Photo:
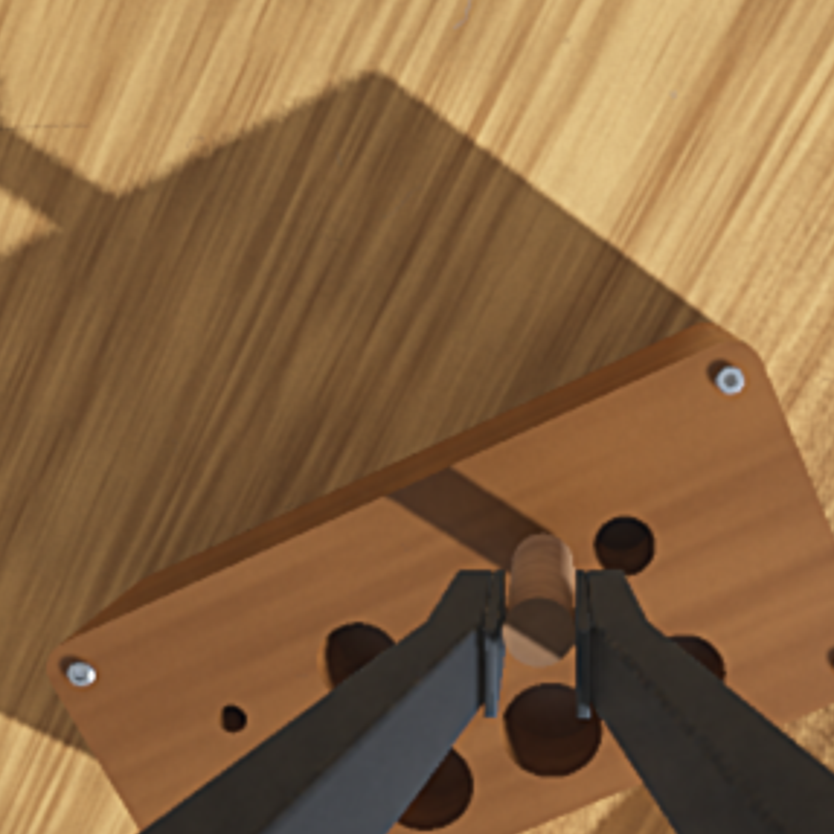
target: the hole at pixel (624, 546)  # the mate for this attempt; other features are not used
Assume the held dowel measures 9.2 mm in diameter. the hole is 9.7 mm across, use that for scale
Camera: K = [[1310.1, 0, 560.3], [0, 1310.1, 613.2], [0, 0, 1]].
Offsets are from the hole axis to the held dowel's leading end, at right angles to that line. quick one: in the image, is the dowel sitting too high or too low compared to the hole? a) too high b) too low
b
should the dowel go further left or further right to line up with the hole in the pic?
further right
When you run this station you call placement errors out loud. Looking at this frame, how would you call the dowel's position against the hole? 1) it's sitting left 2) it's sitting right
1
